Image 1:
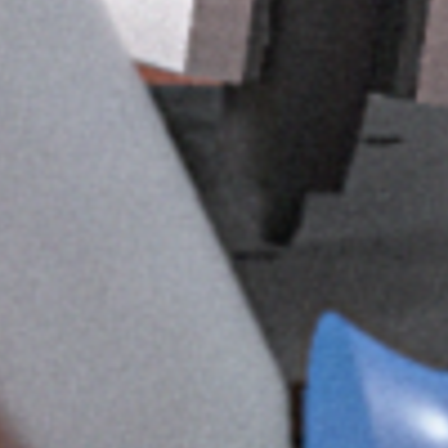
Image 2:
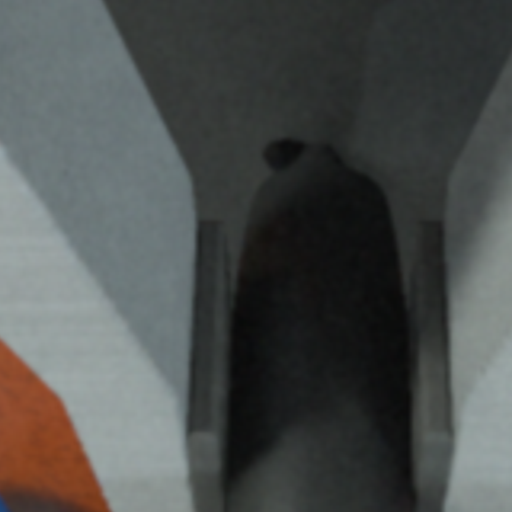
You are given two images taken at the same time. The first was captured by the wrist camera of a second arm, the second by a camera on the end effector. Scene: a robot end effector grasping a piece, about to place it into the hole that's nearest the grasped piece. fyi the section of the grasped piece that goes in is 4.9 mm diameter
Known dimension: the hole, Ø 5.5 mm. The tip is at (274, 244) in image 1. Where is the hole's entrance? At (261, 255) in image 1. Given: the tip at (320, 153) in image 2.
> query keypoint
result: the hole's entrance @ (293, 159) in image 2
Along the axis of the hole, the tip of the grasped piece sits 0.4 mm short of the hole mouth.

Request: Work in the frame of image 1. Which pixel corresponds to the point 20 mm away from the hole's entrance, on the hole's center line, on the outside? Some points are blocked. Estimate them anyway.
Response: (251, 36)
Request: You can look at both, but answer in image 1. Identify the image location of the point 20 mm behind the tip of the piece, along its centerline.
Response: (304, 27)
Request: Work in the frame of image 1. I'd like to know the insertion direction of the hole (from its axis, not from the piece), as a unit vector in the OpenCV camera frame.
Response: [0.02, 0.92, 0.39]
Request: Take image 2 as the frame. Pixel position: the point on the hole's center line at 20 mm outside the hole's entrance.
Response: (241, 346)
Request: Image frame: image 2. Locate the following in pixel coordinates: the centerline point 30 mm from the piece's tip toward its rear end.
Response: (320, 460)
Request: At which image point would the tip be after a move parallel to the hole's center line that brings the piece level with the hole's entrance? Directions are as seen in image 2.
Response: (321, 149)
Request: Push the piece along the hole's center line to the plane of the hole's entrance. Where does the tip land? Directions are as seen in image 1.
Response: (274, 248)
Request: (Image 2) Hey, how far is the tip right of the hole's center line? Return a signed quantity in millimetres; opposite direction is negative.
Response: 2.1
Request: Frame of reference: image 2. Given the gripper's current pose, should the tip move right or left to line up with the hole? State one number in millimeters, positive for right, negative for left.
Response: -2.1
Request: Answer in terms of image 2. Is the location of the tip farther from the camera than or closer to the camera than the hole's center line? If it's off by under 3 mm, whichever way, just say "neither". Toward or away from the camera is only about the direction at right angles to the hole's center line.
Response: neither
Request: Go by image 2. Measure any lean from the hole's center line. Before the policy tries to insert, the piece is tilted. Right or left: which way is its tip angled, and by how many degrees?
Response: Left, 11.6 degrees
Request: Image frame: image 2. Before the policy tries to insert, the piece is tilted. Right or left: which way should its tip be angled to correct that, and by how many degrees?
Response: Right, 11.6 degrees
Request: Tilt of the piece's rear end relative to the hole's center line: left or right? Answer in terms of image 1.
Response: right
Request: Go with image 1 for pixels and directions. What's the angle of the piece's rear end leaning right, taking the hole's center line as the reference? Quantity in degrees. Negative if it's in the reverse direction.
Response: 10.7
